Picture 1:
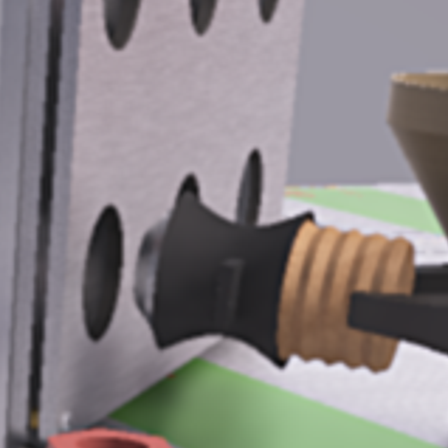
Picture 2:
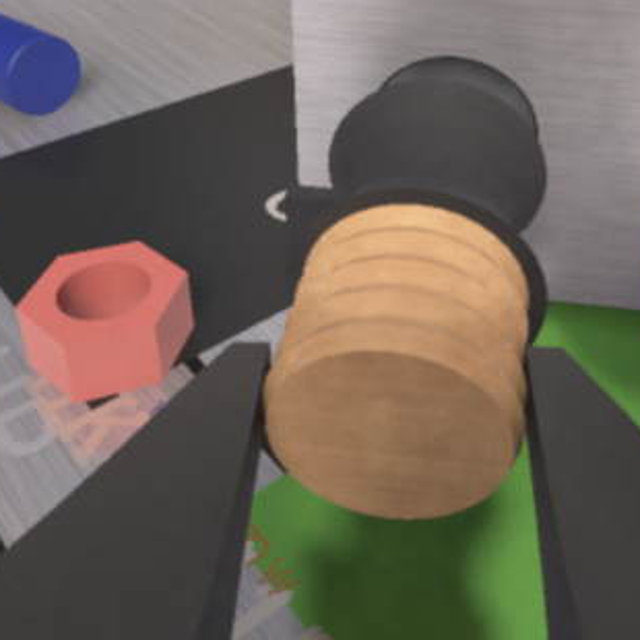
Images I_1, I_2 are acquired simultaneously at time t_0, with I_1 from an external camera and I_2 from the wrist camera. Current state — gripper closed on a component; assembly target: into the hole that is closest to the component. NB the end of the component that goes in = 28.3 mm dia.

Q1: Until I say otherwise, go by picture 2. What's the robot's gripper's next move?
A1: Swing the component's rear end 3° toward the viewer, pivoting on its tip. Move the component 1 mm to the right and 3 mm away from the viewer. Then push it straight in.
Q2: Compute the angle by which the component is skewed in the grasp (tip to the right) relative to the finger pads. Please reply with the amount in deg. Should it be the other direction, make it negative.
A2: 7
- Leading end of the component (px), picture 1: [145, 267]
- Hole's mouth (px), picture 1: [103, 273]
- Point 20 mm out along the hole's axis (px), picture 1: [184, 282]
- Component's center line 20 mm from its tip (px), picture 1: [227, 280]
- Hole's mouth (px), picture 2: [451, 135]
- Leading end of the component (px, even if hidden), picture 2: [440, 151]
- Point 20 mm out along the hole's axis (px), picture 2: [439, 194]
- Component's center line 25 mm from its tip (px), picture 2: [424, 242]
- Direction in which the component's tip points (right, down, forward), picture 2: [0.10, -0.52, 0.85]
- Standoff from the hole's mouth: 10 mm
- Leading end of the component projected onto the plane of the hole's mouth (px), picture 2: [446, 122]
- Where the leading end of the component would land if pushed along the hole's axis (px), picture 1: [103, 262]
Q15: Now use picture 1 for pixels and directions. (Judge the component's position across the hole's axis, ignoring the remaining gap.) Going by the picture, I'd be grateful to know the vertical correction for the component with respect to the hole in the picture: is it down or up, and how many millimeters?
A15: Down, 2 mm
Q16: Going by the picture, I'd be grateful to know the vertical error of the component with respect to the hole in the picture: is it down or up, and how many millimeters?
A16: Up, 2 mm
